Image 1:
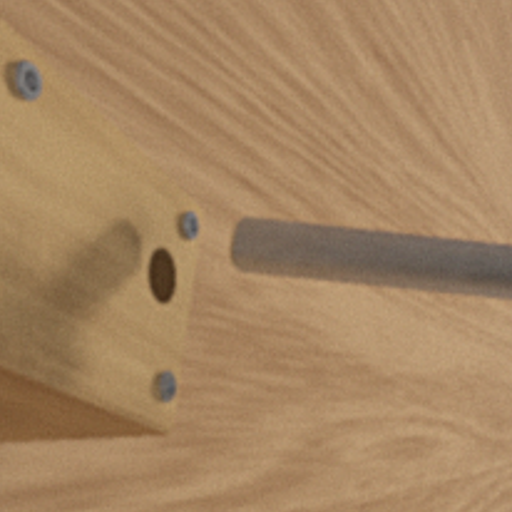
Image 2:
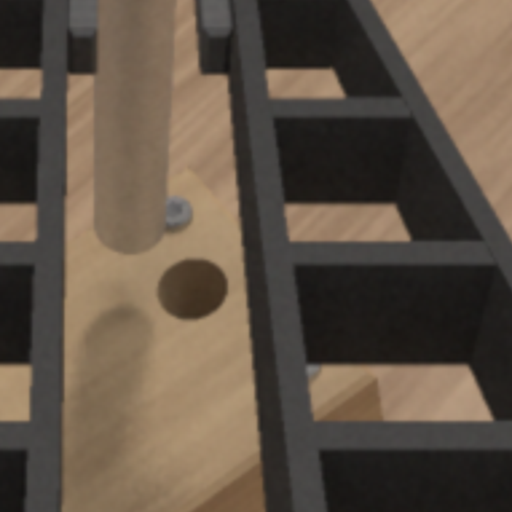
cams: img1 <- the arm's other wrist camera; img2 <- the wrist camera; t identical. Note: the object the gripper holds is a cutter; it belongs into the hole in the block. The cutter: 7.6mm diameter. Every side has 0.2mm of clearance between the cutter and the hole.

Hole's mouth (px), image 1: (162, 275)
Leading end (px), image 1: (237, 243)
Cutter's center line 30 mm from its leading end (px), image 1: (460, 267)
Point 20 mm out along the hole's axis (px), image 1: (305, 268)
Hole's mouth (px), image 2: (192, 288)
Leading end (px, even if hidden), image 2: (129, 228)
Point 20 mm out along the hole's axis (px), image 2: (162, 173)
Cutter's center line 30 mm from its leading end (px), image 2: (134, 29)
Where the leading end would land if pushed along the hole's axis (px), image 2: (148, 295)
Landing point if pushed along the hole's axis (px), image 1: (149, 248)

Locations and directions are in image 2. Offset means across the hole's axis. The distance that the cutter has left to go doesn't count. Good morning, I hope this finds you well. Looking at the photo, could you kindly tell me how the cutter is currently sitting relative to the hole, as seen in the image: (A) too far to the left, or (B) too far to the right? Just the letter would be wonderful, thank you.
A

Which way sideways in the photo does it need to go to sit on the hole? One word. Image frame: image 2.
right

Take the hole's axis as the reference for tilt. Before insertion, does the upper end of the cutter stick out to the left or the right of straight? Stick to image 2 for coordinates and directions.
right

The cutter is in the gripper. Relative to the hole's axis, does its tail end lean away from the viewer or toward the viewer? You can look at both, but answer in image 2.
Toward

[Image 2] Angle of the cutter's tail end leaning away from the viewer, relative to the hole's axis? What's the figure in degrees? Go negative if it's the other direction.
-2.3

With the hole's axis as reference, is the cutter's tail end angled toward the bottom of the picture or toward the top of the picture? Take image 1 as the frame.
Down

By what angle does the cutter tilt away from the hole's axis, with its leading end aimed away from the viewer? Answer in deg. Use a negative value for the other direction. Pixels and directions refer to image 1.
-6.3

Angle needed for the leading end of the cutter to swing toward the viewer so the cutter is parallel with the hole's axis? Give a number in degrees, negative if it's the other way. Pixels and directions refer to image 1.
-6.3
